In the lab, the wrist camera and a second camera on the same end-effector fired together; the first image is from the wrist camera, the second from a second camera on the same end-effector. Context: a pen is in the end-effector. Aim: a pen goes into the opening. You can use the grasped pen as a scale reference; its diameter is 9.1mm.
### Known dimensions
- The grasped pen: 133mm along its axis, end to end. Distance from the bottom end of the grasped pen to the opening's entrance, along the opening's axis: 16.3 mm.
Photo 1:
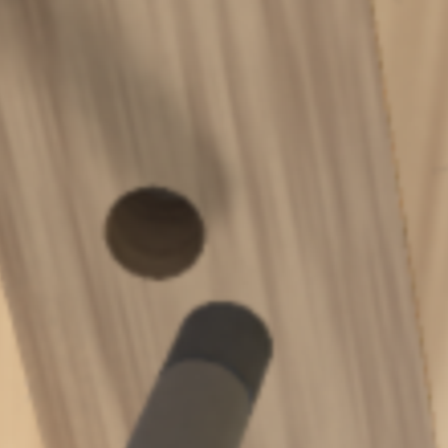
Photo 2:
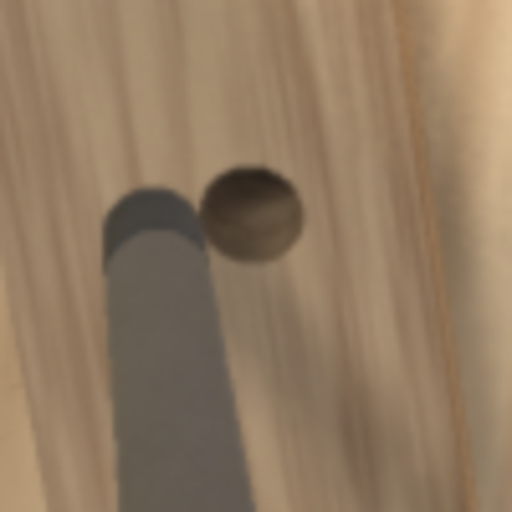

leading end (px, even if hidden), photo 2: x=152, y=232
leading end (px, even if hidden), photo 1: x=227, y=338
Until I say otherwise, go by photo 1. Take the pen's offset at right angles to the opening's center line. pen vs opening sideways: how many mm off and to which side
8.5 mm, right
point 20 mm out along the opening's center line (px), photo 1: x=139, y=309
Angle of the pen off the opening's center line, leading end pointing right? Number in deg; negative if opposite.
8
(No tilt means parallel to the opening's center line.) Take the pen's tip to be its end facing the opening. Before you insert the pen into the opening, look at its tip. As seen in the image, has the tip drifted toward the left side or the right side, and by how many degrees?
The right side, 8 degrees
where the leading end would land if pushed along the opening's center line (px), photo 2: x=169, y=168
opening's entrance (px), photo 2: x=251, y=215
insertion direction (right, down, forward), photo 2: [0.10, -0.25, 0.96]
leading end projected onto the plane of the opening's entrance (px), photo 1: x=233, y=276
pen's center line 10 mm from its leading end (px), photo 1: x=207, y=387
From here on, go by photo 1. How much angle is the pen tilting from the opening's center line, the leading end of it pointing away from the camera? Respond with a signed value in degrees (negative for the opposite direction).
-5
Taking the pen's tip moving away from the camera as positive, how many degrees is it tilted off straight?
-5°
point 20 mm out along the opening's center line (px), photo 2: x=236, y=299
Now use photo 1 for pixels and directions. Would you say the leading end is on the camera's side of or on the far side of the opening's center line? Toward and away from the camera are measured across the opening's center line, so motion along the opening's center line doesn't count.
far side
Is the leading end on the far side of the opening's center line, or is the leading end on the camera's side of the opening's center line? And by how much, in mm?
3.2 mm to the far side
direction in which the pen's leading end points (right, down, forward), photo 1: [0.04, -0.52, 0.86]
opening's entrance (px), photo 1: x=154, y=233
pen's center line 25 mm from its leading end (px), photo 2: x=164, y=331
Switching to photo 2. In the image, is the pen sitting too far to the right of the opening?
No
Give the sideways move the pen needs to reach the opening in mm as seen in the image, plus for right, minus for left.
+8.6 mm
